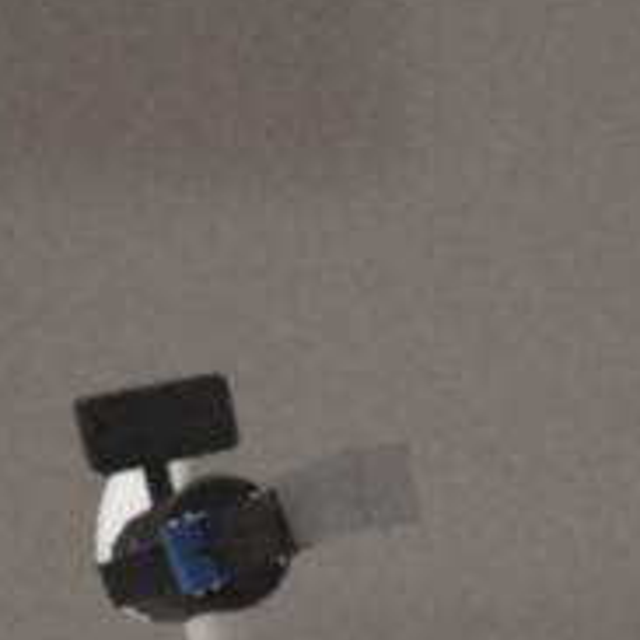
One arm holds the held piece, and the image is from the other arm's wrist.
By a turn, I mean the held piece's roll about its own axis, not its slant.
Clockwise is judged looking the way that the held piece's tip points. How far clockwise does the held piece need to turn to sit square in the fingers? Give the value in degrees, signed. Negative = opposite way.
11

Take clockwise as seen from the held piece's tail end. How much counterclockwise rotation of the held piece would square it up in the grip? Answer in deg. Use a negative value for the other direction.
-11

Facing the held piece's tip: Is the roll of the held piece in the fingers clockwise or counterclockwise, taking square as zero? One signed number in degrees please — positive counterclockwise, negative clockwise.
-11
